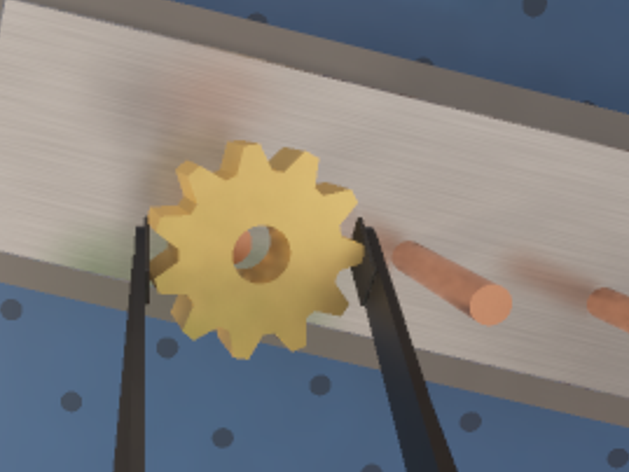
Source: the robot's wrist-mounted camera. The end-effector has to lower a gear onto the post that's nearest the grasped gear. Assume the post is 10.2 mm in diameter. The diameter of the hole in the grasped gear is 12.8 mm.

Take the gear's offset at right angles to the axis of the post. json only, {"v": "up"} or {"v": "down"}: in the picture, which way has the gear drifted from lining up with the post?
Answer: {"v": "up"}
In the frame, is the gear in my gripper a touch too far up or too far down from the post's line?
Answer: up
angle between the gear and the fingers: 36 degrees
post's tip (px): (230, 243)
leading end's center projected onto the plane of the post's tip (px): (241, 239)
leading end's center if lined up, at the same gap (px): (232, 246)
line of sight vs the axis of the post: 13 degrees
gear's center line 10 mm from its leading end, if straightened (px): (249, 250)
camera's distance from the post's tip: 17.8 cm
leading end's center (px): (243, 242)
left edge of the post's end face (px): (208, 243)
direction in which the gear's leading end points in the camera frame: [-0.13, -0.21, 0.97]
